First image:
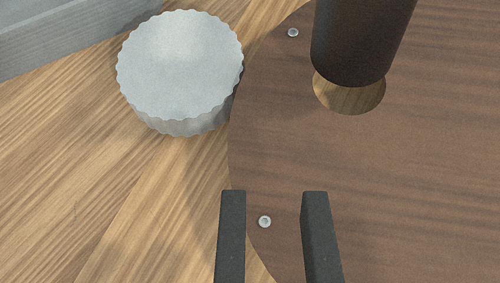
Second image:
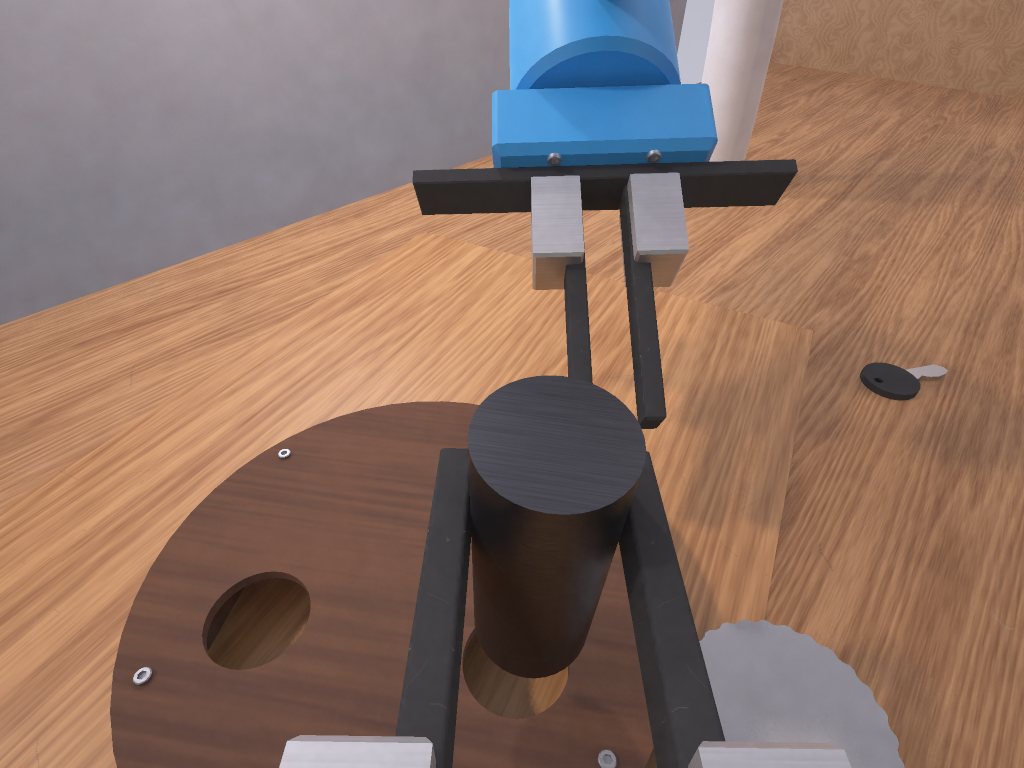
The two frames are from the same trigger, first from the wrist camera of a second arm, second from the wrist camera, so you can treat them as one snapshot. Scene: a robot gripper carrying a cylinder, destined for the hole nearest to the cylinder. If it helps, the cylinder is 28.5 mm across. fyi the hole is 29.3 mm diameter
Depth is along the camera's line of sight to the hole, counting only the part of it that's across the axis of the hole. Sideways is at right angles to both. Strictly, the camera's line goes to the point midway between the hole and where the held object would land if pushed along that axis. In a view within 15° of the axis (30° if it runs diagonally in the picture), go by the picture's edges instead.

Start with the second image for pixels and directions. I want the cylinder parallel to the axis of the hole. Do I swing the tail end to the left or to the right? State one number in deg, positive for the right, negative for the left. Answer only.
-1
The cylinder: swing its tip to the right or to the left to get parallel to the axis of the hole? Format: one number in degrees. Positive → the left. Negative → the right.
-1
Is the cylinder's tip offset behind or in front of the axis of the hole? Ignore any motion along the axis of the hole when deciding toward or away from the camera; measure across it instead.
behind
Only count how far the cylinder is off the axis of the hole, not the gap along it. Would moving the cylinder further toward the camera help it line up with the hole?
Yes
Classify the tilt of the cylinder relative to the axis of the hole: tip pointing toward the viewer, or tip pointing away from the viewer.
away
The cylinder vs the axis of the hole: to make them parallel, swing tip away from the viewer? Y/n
no
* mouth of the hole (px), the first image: (349, 82)
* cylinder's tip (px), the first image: (350, 53)
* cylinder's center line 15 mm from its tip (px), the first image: (358, 23)
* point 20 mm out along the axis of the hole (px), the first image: (359, 54)
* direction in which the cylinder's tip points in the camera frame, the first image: [0.06, 0.44, 0.90]
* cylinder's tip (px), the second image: (531, 616)
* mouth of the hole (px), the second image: (515, 659)
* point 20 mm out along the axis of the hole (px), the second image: (517, 624)
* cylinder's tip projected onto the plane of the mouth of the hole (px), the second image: (528, 656)
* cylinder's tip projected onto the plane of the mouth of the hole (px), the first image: (340, 84)
